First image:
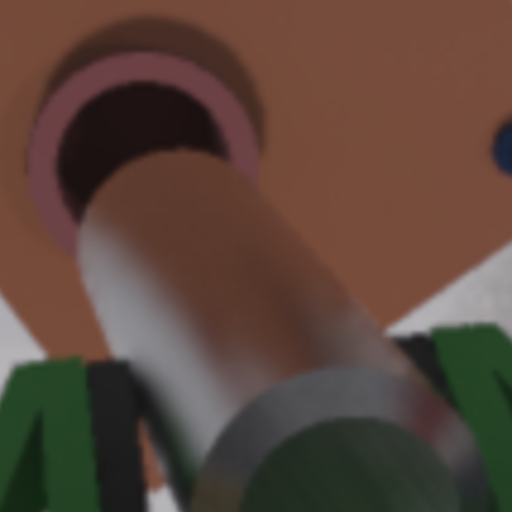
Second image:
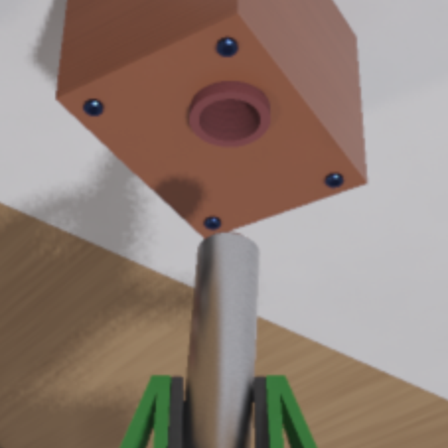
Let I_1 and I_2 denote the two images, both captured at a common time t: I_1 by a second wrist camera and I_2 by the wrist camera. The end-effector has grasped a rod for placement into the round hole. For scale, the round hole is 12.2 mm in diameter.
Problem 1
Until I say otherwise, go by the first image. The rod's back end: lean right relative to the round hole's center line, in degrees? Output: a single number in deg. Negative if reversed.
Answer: +3

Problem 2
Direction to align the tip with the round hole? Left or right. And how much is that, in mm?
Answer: 0.0 mm

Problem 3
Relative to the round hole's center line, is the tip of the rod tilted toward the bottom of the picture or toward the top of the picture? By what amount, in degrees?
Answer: up, 1°
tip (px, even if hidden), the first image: [175, 244]
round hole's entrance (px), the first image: [144, 168]
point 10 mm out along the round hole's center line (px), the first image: [153, 190]
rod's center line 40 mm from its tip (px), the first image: [293, 435]
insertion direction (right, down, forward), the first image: [-0.14, -0.27, 0.95]
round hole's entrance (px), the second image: [229, 120]
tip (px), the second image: [228, 245]
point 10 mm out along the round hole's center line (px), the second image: [229, 160]
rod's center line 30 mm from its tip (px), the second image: [219, 390]
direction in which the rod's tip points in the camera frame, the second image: [0.08, -0.86, 0.50]
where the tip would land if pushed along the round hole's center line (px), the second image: [229, 120]
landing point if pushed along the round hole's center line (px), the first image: [143, 168]

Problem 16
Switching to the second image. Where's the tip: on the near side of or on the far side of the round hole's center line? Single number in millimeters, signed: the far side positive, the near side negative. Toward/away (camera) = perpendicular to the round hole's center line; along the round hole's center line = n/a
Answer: 0.0

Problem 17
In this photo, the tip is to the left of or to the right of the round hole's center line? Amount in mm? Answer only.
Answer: 0.0 mm
